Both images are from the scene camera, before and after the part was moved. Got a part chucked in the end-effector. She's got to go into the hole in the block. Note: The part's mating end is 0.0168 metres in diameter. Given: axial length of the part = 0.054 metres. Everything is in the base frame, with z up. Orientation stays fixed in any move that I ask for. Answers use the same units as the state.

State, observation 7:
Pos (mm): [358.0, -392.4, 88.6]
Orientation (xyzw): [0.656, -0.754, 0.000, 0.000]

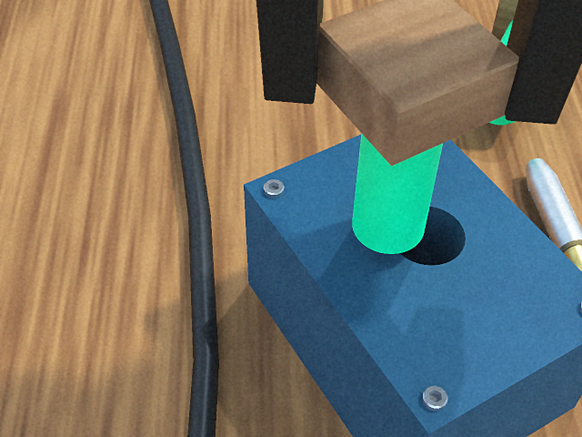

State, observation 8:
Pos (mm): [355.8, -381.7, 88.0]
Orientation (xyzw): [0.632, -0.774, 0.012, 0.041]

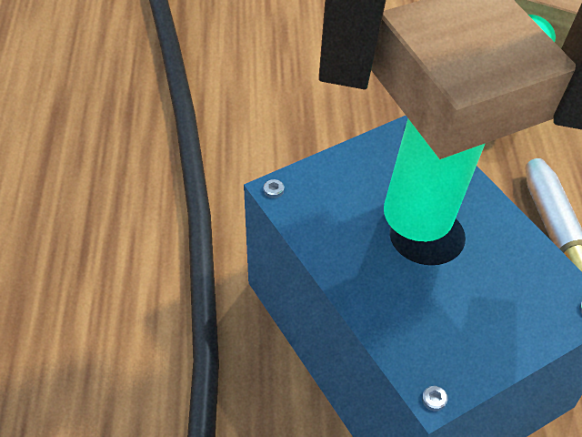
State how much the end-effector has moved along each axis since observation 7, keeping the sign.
[-2.2, 10.7, -0.6]
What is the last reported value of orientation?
[0.632, -0.774, 0.012, 0.041]
